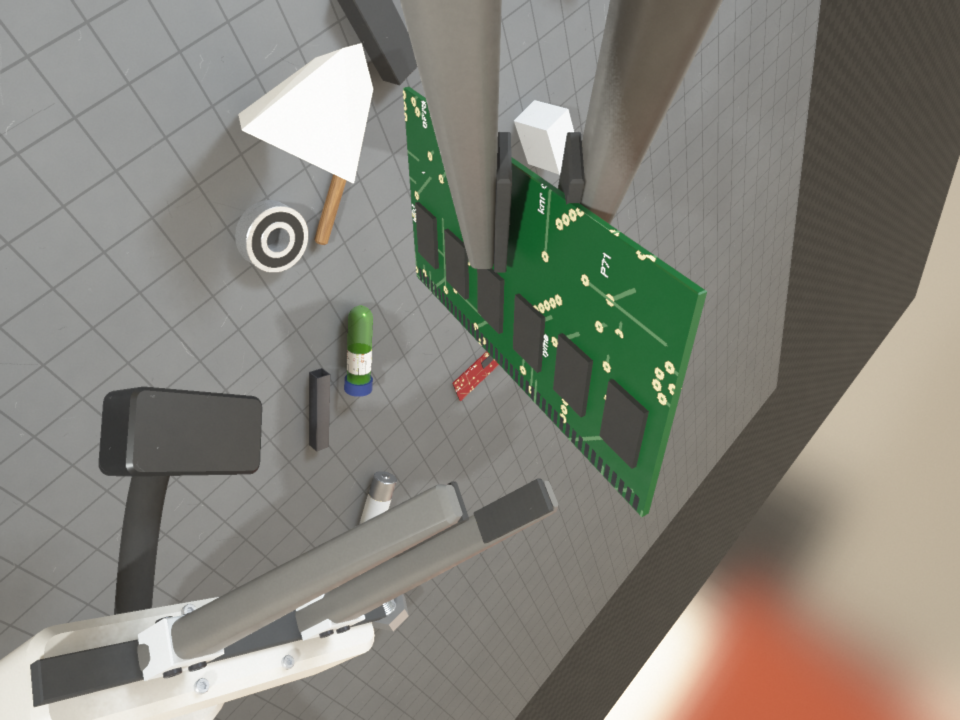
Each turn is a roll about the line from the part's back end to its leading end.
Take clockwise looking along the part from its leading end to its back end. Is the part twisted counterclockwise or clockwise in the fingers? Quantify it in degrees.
clockwise, 31 degrees
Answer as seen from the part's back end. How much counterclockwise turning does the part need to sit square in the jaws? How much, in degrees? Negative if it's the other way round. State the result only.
-31
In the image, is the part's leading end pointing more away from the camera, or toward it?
away
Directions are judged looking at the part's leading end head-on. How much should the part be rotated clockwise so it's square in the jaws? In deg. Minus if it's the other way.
-31
